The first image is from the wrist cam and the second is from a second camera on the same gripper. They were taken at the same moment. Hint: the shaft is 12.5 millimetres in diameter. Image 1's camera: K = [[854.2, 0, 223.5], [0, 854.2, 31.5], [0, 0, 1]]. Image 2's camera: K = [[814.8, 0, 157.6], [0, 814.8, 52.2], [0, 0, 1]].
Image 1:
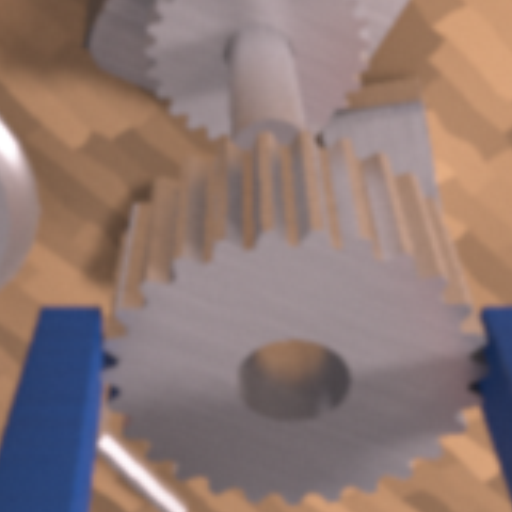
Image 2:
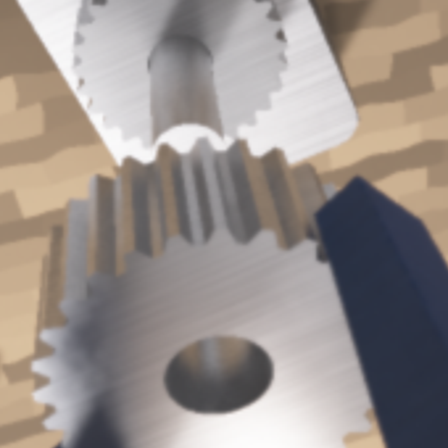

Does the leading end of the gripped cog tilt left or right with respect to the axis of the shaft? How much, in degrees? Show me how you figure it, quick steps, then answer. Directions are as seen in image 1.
Leading end at [285, 269]
10 mm back along its center line: [289, 327]
If it were straight, that would be at [292, 328]
The difference has a component of 3.0 px left
At about 8.22 px/mm, that's 3.0 / 8.22 = 0.4 mm
Its rear end leans asin(0.4 / 10) = 2° that way, so its leading end points right
So: 2 degrees right

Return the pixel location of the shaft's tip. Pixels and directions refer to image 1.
[270, 151]

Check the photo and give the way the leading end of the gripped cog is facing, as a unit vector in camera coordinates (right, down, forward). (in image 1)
[0.01, -0.45, 0.89]

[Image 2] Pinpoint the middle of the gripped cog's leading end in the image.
[202, 271]

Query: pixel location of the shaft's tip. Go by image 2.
[189, 156]

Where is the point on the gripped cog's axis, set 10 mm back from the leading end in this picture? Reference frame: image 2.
[211, 325]

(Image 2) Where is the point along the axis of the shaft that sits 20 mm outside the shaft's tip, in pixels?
[197, 236]

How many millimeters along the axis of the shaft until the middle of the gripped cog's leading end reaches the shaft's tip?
26.9 mm

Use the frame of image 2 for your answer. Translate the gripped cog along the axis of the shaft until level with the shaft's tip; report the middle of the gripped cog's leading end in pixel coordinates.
[190, 157]

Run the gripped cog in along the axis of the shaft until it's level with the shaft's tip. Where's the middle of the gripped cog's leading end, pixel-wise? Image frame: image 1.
[270, 149]

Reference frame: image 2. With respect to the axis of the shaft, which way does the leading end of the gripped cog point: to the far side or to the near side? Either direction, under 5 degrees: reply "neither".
neither

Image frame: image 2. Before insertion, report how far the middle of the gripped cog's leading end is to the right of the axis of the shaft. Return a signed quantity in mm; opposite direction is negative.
0.2
